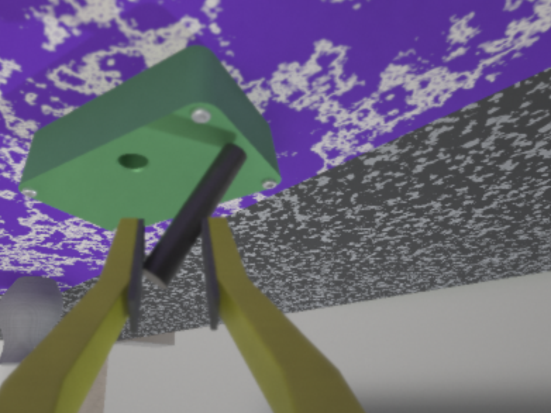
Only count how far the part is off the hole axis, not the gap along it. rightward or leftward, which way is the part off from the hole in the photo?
rightward
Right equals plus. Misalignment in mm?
36.4 mm
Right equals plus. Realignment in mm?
-36.4 mm
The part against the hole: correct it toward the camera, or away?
away
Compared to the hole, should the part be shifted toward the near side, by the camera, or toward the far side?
Toward the far side, 10.7 mm.
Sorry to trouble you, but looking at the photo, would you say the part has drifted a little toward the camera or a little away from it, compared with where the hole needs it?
toward
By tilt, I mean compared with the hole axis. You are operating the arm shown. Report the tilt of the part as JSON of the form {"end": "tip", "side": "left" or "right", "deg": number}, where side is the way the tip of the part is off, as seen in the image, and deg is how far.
{"end": "tip", "side": "right", "deg": 33}
